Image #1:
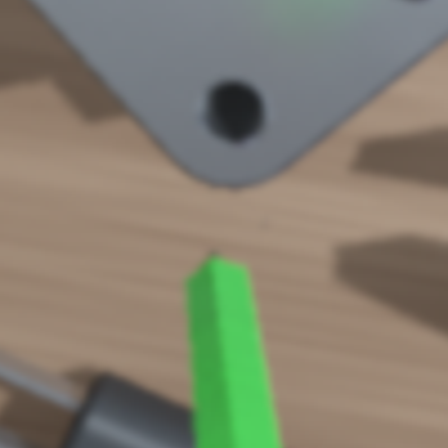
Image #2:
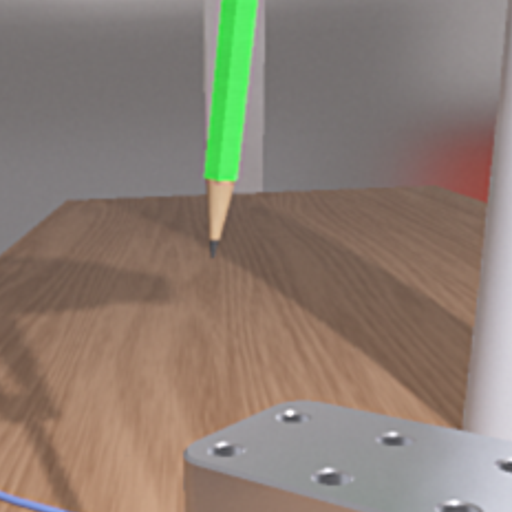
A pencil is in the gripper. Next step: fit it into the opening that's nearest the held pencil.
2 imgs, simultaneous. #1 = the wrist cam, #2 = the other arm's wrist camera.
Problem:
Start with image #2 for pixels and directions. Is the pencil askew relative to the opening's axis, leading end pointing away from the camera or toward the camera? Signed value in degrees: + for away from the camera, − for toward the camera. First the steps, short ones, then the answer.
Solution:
If it were straight, the pencil would be seen about 81° from end-on
It's seen about 76° from end-on
Its tail end leans 81 - 76 = 5° toward the camera, so its leading end points away from the camera
Answer: 5
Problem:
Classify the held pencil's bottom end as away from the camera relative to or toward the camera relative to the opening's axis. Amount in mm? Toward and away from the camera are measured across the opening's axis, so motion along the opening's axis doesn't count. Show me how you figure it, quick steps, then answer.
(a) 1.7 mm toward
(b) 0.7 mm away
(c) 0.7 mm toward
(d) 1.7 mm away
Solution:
Image #2: leading end at [212, 258], opening at [226, 449]
Image #1: leading end at [213, 254], opening at [233, 113]
Let g be the gap along the axis, d the offset away from image #2's camera, and s the offset to the right in image #2
s ≈ -2.9 mm
In image #2 it looks 41.3 mm out along the axis: 0.93 g + 0.36 d = 41.3
In image #1 it looks 1.9 mm across the axis (right is positive): -1.0 d - 0.06 s = 1.9
Solving: g = 45.1 mm, d = -1.7 mm
Answer: a
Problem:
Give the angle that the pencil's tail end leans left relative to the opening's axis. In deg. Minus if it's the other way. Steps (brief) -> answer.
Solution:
Leading end at [212, 258]
30 mm back along its center line: [228, 104]
If it were straight, that would be at [210, 103]
The difference has a component of 17.7 px right
At about 5.03 px/mm, that's 17.7 / 5.03 = 3.5 mm
Its tail end leans asin(3.5 / 30) = 7° that way, so its leading end points left
Answer: -7
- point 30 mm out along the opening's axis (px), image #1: [214, 184]
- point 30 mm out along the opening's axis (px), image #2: [225, 324]
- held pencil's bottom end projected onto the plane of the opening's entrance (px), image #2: [214, 452]
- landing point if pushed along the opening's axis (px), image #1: [242, 137]
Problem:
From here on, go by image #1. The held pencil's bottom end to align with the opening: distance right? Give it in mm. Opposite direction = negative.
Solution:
-1.9
